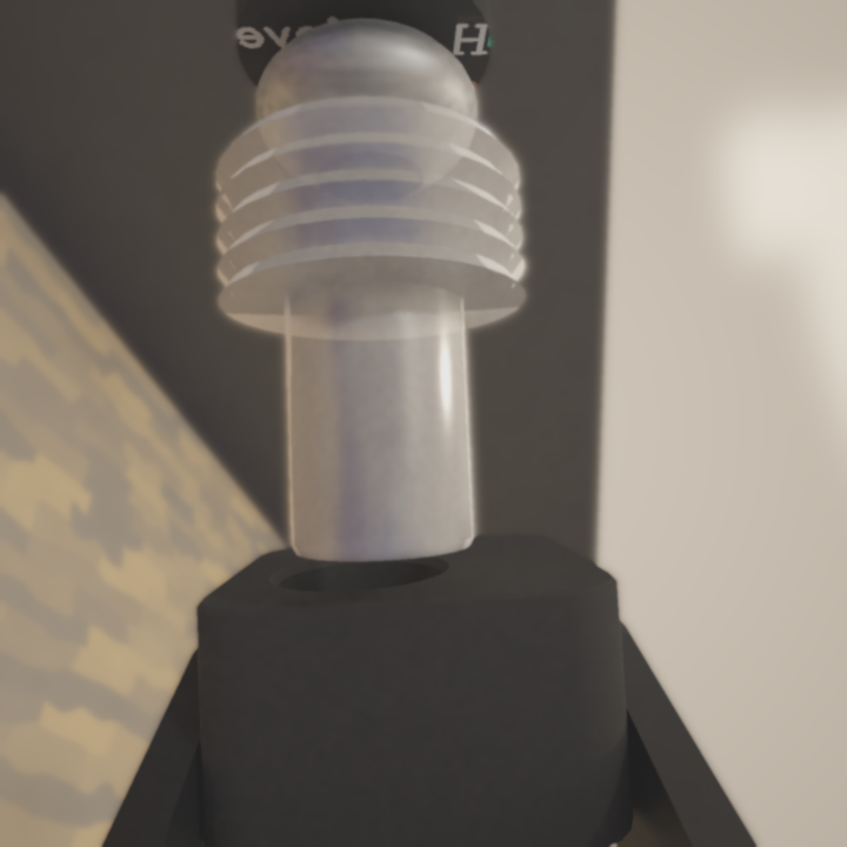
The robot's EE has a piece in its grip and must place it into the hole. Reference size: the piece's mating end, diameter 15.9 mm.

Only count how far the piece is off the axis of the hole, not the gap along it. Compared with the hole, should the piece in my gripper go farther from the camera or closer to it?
It should go farther from the camera.
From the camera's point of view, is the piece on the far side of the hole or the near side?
The near side
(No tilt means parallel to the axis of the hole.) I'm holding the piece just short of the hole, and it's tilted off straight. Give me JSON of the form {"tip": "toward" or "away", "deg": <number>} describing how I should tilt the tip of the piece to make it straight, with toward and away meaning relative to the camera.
{"tip": "away", "deg": 1.5}
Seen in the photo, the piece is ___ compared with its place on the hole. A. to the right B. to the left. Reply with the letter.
A
